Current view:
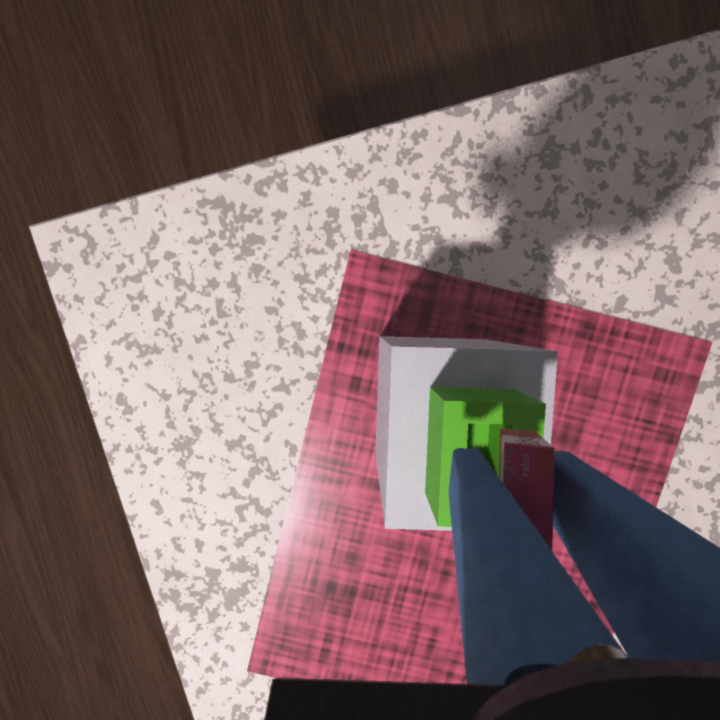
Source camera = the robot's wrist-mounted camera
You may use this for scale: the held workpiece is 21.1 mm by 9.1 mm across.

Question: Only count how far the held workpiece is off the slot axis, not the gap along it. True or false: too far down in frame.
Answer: False
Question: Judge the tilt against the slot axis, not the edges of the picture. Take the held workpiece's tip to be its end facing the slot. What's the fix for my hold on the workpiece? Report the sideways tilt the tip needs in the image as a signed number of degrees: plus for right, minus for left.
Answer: -18°
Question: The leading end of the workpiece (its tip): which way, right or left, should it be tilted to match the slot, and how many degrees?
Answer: Left, 18°
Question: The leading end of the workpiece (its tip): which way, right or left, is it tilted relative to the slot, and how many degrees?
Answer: Right, 18°
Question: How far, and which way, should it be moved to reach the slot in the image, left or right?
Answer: 4.1 mm left
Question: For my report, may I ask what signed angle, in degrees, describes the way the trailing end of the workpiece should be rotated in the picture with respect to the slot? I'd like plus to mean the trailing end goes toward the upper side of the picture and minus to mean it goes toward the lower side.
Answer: -10°
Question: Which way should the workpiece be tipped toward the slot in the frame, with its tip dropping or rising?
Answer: rising
